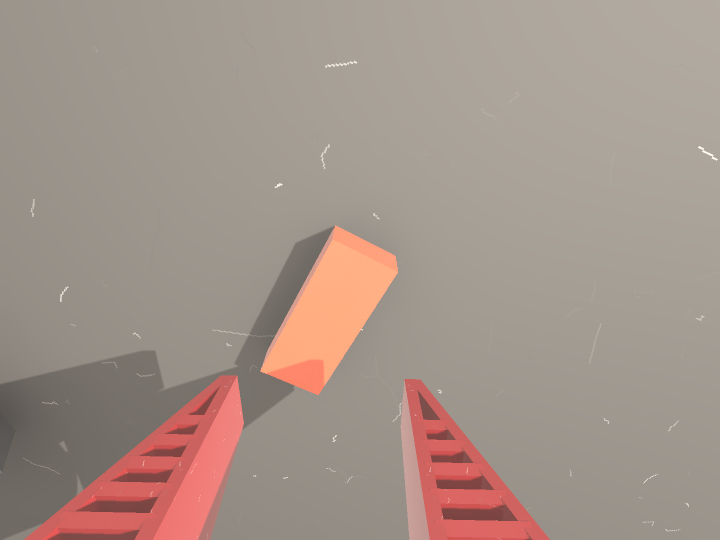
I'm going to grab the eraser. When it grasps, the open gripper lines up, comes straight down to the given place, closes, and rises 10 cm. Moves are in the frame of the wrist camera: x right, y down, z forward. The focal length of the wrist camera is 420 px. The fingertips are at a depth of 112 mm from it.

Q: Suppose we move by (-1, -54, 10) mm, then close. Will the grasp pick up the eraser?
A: No.

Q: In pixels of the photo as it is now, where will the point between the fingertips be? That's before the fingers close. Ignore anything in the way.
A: (322, 205)

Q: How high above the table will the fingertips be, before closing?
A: 5 mm

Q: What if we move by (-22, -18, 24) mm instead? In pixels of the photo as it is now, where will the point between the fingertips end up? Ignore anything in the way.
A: (261, 323)
